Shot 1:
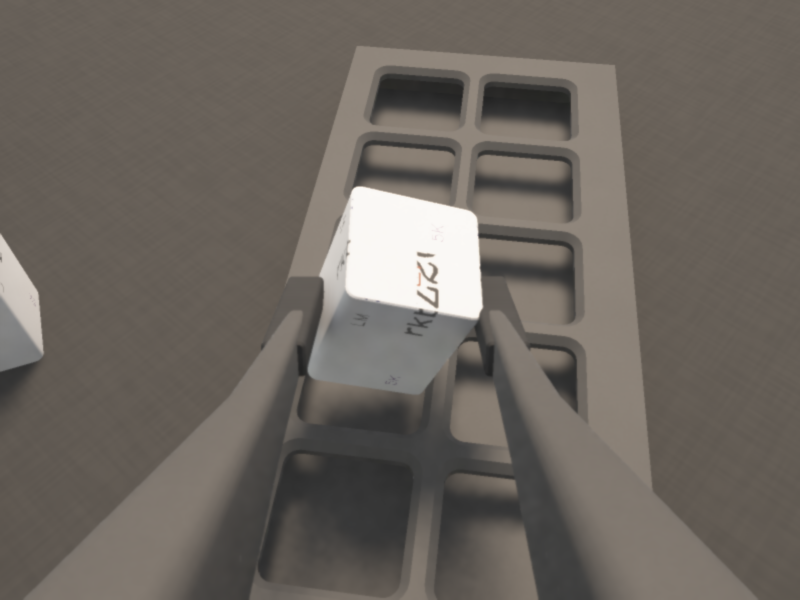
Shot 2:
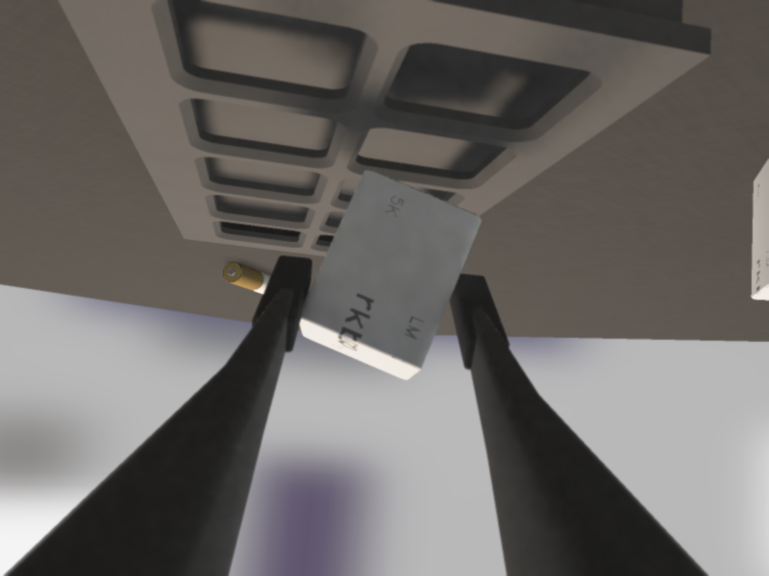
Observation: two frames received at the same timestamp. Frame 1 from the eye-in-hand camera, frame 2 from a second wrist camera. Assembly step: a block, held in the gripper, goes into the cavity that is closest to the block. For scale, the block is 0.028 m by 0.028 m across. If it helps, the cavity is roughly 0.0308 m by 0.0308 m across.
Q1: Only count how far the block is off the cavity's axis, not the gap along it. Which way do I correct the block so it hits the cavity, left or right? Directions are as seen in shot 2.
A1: right
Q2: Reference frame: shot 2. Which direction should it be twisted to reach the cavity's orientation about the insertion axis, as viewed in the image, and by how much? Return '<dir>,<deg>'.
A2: clockwise,8
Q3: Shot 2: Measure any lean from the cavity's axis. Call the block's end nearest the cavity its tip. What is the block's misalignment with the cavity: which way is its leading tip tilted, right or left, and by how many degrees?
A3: Right, 17 degrees
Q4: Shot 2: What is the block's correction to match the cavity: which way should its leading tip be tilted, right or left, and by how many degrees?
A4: Left, 17 degrees
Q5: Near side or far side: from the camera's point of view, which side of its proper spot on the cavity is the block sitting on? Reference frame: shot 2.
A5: Far side
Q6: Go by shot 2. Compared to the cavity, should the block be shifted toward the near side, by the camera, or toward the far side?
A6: Toward the near side, 2.6 mm.
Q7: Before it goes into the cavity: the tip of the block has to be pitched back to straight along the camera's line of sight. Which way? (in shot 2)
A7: Toward the lens
